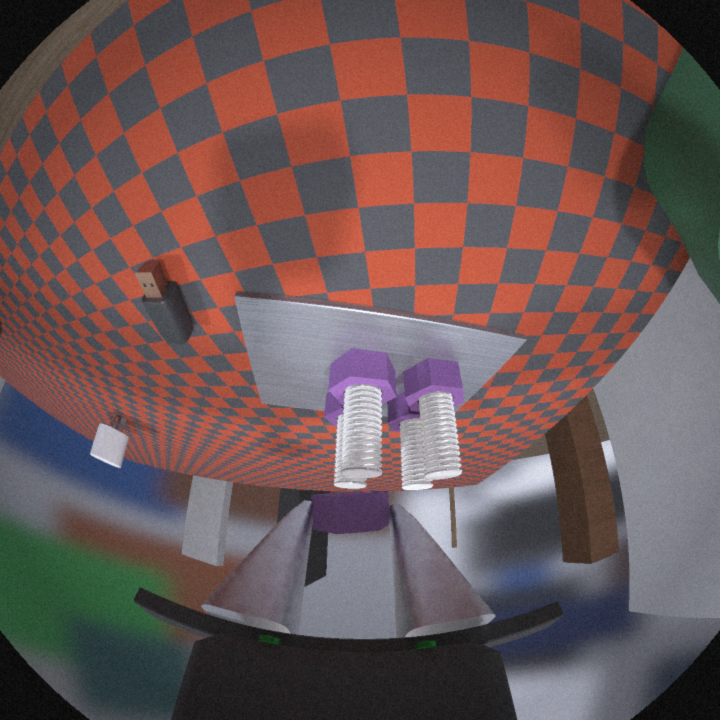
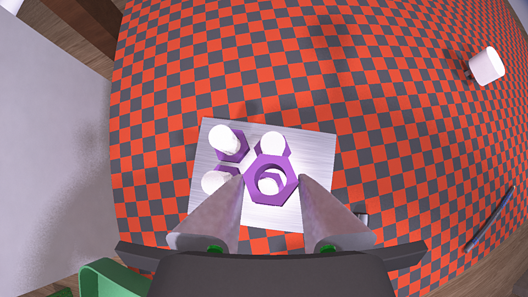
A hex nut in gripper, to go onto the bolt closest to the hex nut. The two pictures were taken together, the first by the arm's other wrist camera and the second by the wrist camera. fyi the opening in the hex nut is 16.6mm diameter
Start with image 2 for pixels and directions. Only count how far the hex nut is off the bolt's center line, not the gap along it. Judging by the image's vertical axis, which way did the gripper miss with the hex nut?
Up
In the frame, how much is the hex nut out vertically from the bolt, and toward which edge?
5.0 mm, toward the top edge
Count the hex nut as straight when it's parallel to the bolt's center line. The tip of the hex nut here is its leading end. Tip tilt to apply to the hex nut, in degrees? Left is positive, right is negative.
+5.2°
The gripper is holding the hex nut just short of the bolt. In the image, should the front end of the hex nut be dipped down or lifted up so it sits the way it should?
up
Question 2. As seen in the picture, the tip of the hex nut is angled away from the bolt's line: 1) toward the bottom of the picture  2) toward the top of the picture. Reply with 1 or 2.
1
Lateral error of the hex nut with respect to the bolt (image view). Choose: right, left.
Right
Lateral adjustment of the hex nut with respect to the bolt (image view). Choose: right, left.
Left
